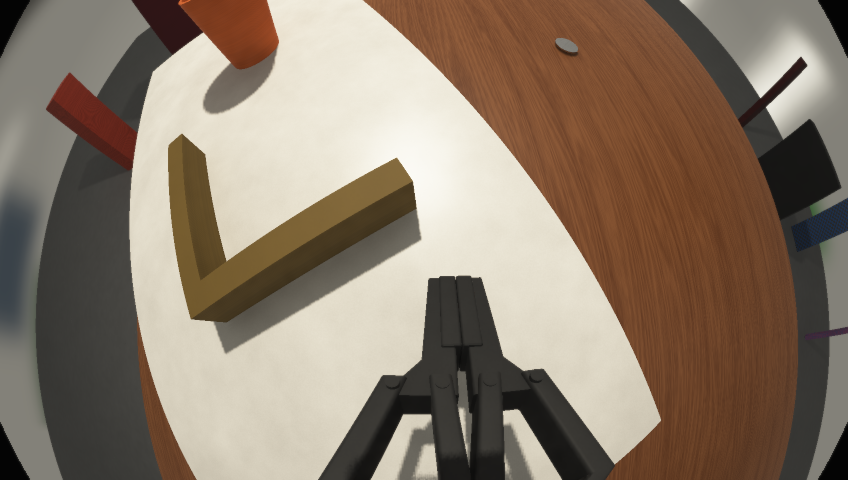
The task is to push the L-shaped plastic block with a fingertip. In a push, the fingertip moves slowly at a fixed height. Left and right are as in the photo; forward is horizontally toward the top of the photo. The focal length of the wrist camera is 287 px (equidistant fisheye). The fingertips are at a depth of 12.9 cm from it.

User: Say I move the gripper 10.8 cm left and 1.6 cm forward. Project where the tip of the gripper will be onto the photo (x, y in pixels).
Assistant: (251, 256)

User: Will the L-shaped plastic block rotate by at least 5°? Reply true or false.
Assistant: false
